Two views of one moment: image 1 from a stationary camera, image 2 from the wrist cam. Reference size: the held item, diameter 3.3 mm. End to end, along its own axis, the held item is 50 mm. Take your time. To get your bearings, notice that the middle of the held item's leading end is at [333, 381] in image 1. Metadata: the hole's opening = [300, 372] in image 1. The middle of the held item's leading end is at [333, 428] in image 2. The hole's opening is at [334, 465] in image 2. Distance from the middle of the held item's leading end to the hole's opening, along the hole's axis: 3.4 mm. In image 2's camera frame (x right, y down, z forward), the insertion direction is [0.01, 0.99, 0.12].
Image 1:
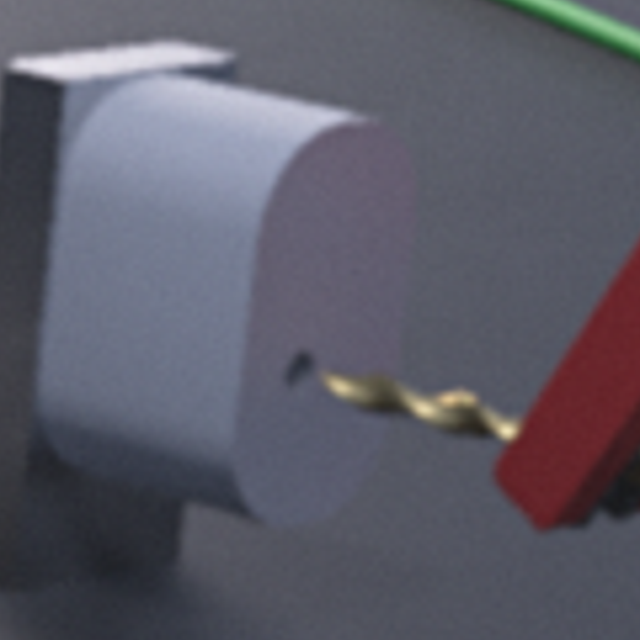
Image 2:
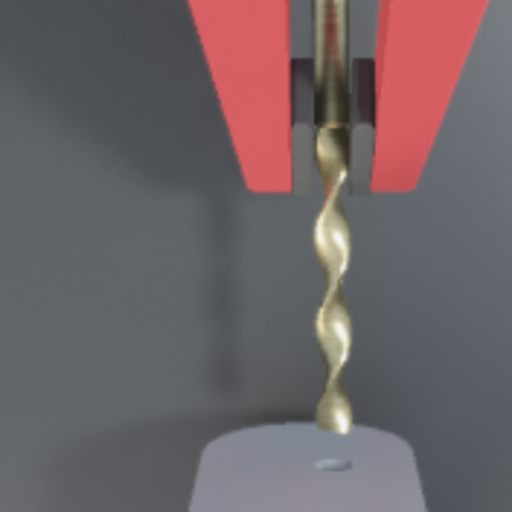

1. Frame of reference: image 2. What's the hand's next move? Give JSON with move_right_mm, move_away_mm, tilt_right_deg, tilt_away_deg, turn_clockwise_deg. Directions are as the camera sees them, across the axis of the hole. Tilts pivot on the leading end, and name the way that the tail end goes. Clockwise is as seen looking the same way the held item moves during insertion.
{"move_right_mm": 0.0, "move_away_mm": 0.0, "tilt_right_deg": 0, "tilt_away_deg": 0, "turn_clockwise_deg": 0}

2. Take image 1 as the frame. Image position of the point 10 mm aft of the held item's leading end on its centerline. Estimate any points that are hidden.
[434, 408]

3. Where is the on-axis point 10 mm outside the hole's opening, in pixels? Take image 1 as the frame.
[399, 399]

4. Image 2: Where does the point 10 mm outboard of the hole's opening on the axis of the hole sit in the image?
[333, 357]

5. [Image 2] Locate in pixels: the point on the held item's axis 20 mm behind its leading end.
[332, 209]

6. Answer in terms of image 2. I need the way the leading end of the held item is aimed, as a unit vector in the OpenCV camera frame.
[0.01, 0.99, 0.12]

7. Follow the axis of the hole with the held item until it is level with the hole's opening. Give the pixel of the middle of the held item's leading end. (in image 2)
[334, 465]

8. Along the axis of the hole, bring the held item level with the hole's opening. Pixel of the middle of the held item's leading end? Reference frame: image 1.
[300, 372]
